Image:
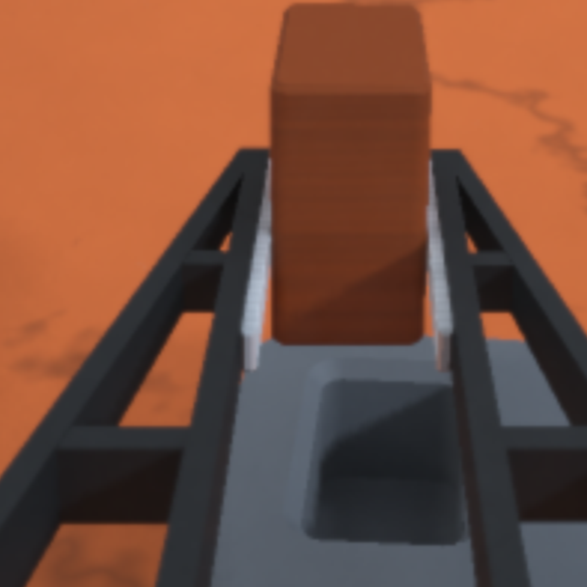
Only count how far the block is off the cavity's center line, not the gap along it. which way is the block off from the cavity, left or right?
left
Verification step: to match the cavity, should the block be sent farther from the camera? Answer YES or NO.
NO
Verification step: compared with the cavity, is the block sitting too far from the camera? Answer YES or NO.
YES
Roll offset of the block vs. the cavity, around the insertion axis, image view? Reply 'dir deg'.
ccw 4
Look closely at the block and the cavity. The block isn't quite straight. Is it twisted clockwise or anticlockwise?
anticlockwise
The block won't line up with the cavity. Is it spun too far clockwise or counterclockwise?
It's spun 4° too far counterclockwise.
